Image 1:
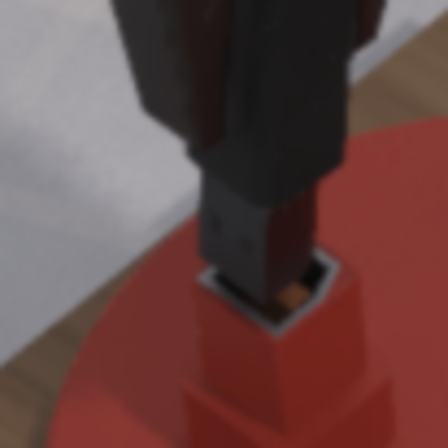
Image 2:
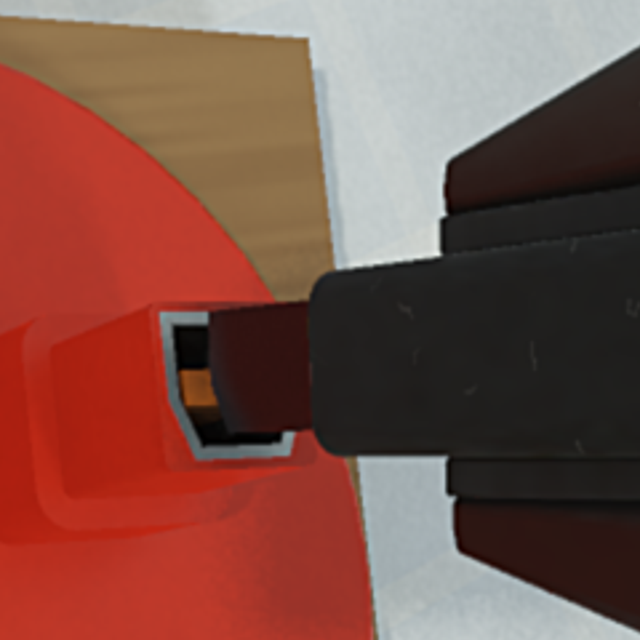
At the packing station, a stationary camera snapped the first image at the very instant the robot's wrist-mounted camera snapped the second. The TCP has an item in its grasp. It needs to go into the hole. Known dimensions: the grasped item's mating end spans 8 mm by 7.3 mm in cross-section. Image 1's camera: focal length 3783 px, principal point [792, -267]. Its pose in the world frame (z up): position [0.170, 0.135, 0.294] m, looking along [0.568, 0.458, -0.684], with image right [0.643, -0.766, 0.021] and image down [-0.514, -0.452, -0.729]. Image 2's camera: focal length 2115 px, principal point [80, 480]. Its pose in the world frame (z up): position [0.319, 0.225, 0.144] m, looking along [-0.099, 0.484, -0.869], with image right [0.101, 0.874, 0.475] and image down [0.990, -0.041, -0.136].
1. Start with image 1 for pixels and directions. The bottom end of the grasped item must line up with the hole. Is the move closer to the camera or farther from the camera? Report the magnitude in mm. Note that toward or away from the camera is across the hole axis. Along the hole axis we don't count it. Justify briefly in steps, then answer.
Image 1: tip at [261, 261], hole at [274, 276]
Image 2: tip at [263, 371], hole at [234, 384]
Let g be the gap along the axis, d the offset away from image 1's camera, and s the offset to the right in image 1
s ≈ -1.0 mm
In image 1 it looks 1.5 mm out along the axis: 0.63 g + 0.78 d = 1.5
In image 2 it looks -0.2 mm across the axis (down is positive): 0.8 d + 0.6 s = -0.2
Solving: g = 1.8 mm, d = 0.5 mm
So: closer, 0.5 mm

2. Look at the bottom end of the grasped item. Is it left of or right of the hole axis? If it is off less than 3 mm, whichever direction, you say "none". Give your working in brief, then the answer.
Tip at [261, 261], hole at [274, 276]
Gap along the axis ≈ 1.8 mm
Pushed straight in, it lands at [263, 274]
Its miss has a component of 11.6 px left
Scale that way ≈ 11.79 px/mm
Offset = 11.6 / 11.79 = 1.0 mm
So: none

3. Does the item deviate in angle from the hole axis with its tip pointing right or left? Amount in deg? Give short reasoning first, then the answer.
Tip at [261, 261]
20 mm back along its center line: [267, 87]
If it were straight, that would be at [243, 106]
The difference has a component of 26.7 px right
At about 12.31 px/mm, that's 26.7 / 12.31 = 2.2 mm
Its back end leans asin(2.2 / 20) = 6° that way, so its tip points left
So: left, 6°

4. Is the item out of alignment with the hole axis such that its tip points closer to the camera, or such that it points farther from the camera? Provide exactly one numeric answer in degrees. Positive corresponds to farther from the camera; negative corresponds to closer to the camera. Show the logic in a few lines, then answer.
Tip at [261, 261]
20 mm back along its center line: [267, 87]
If it were straight, that would be at [243, 106]
The difference has a component of 17.2 px farther from the camera
At about 9.11 px/mm, that's 17.2 / 9.11 = 1.9 mm
Its back end leans asin(1.9 / 20) = 5° that way, so its tip points closer to the camera
So: -5
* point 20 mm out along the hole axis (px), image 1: [257, 123]
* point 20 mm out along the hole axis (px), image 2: [438, 318]
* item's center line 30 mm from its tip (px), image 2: [613, 348]
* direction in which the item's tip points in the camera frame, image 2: [-0.49, -0.01, 0.87]
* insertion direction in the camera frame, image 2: [-0.48, 0.14, 0.87]
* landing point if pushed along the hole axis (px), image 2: [247, 376]

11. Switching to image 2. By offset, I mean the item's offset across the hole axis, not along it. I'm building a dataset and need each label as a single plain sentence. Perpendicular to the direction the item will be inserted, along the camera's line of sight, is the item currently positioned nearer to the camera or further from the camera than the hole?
It is positioned further from the camera.

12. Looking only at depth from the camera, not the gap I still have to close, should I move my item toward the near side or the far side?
Toward the near side.

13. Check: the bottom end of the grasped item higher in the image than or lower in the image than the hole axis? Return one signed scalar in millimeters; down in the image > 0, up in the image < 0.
-0.2
